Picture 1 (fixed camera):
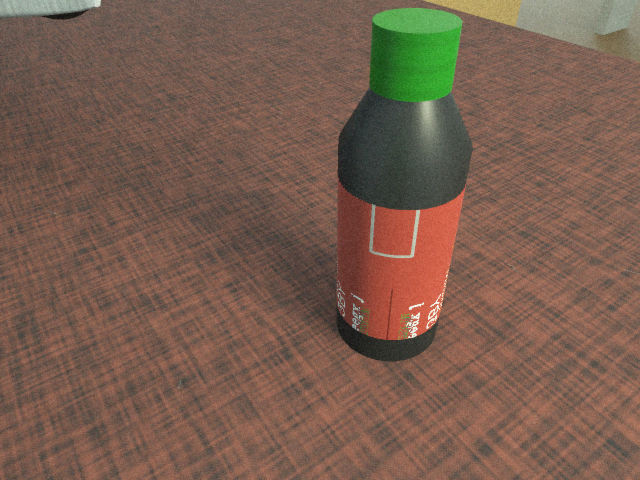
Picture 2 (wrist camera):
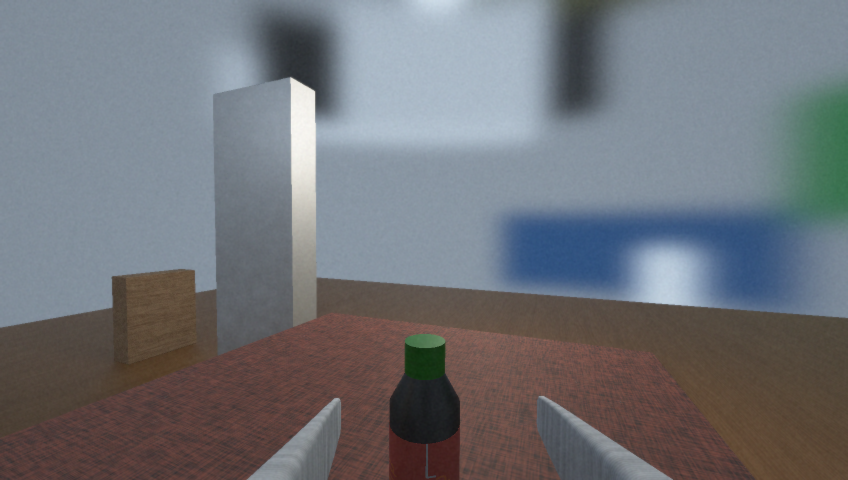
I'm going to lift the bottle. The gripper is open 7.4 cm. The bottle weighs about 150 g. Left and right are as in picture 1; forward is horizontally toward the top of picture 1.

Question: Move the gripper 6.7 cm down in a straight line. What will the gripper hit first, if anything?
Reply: Nothing
